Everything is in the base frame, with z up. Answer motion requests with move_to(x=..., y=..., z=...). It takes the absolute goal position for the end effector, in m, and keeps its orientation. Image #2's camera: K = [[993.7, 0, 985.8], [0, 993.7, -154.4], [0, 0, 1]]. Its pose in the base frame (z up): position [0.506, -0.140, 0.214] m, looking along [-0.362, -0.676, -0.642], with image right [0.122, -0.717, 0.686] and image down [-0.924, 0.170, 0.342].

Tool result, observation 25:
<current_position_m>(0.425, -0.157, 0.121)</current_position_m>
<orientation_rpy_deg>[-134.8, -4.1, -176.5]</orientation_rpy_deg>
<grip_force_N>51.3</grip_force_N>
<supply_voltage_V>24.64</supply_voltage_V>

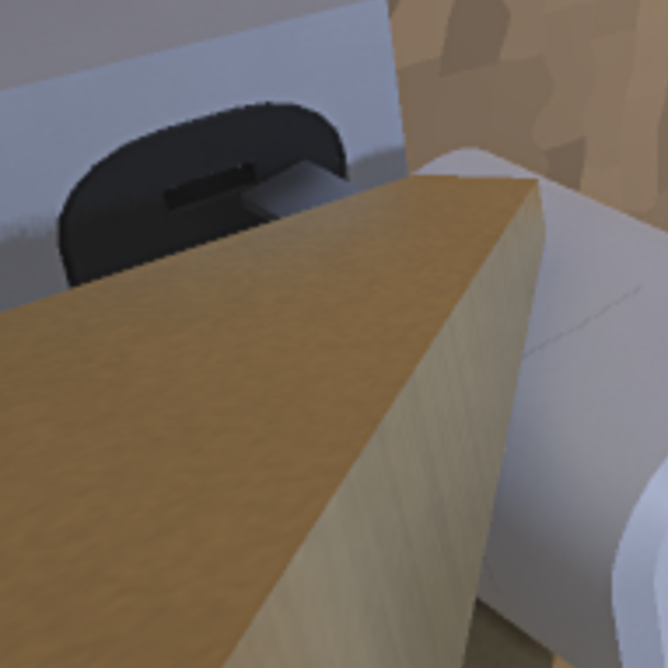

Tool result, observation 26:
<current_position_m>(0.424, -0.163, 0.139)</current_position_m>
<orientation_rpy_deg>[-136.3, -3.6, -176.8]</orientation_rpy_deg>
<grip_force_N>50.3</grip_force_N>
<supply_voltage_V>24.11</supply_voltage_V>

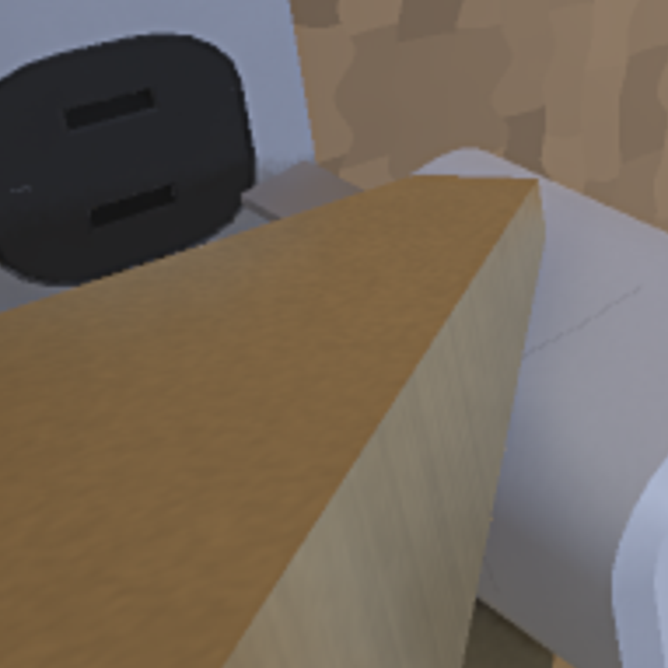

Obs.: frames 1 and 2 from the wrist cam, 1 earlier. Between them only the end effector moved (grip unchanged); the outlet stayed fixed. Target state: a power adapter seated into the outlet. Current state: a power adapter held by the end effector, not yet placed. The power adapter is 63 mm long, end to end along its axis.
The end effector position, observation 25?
(0.425, -0.157, 0.121)

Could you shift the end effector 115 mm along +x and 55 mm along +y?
move_to(x=0.539, y=-0.108, z=0.139)
